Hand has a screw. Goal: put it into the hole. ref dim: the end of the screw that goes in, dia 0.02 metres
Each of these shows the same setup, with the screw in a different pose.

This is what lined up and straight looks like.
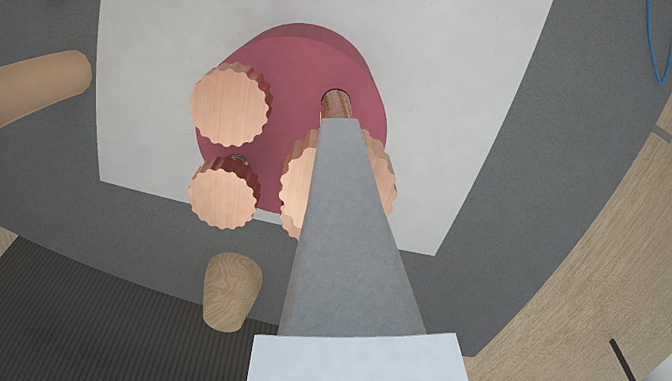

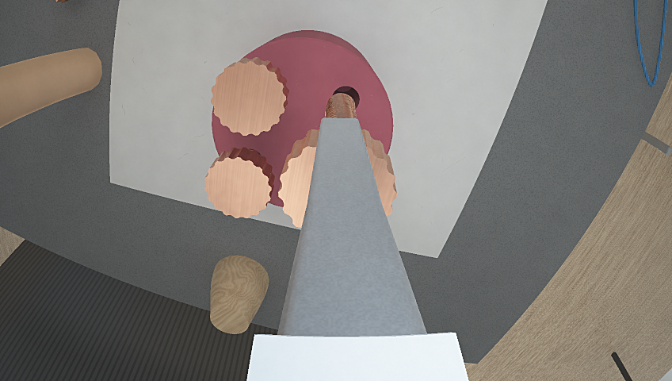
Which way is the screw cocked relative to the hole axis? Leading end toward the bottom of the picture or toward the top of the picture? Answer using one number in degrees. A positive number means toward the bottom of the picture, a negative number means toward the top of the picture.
-2.3
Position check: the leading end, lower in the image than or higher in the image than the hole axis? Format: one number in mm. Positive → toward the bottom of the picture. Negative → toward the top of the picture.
0
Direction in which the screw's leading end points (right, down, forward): [0.02, -0.51, 0.86]

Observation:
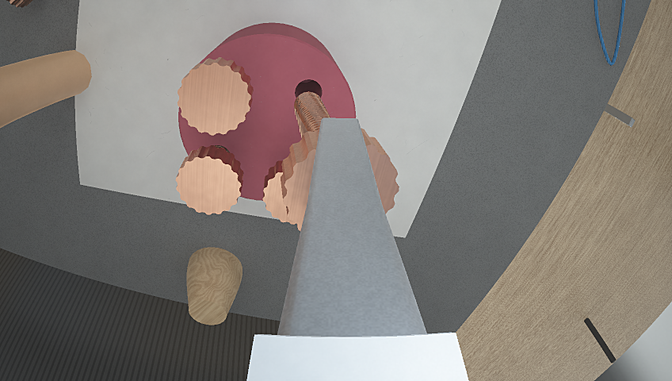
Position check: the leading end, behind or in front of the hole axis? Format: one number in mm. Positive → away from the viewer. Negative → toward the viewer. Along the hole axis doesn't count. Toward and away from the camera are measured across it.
0
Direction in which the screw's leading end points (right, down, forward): [-0.19, -0.52, 0.84]
